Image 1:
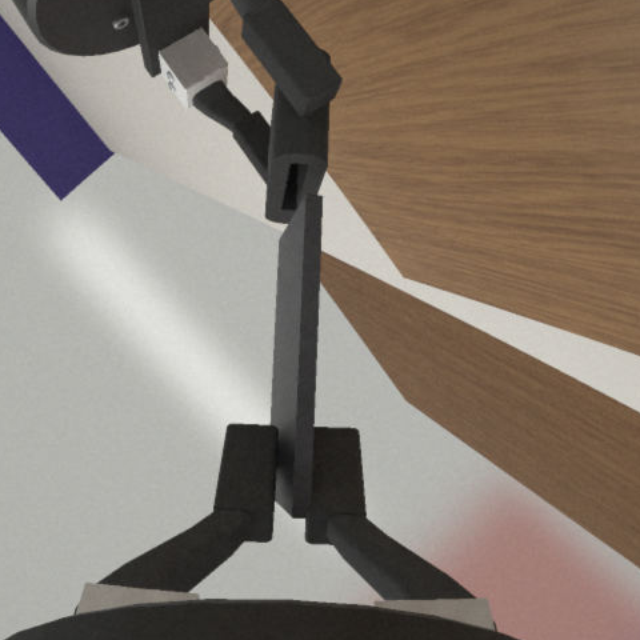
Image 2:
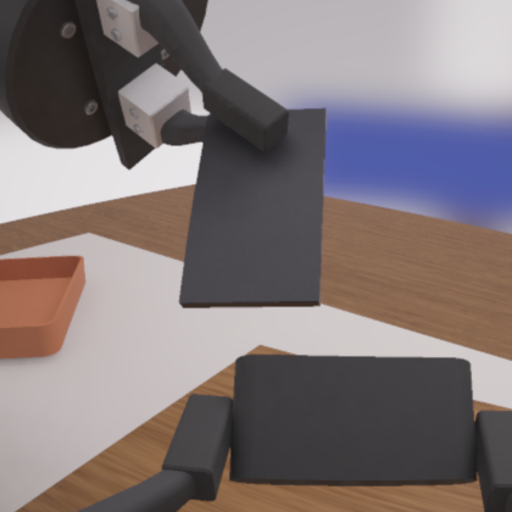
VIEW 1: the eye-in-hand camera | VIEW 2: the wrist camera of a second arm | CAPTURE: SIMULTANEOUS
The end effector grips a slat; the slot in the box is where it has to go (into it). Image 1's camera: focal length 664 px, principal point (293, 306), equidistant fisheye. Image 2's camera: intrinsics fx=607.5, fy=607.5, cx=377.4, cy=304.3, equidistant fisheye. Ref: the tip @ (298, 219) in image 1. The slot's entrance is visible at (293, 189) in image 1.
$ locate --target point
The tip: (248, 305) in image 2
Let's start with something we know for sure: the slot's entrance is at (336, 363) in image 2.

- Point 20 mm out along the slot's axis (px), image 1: (290, 270)
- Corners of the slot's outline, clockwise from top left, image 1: (290, 163), (309, 164), (296, 210), (281, 209)
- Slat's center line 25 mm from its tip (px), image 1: (293, 341)
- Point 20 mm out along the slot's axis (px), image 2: (337, 282)
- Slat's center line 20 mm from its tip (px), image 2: (254, 229)
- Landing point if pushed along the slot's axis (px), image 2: (244, 361)
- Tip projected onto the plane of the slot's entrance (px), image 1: (301, 157)
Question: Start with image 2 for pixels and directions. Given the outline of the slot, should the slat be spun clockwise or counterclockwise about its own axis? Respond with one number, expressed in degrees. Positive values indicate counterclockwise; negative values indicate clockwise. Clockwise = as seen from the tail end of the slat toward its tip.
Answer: 5.0
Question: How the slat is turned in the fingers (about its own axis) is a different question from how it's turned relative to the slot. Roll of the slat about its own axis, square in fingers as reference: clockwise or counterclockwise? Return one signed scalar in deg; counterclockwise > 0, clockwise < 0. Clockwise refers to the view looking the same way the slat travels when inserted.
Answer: -9.6
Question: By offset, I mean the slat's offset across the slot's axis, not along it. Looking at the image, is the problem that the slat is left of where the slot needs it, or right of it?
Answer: It's left of it.
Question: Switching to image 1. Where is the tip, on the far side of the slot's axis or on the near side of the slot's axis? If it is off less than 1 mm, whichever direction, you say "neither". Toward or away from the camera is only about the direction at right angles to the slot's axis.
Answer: Near side
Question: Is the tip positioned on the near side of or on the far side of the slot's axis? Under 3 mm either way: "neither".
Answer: Near side
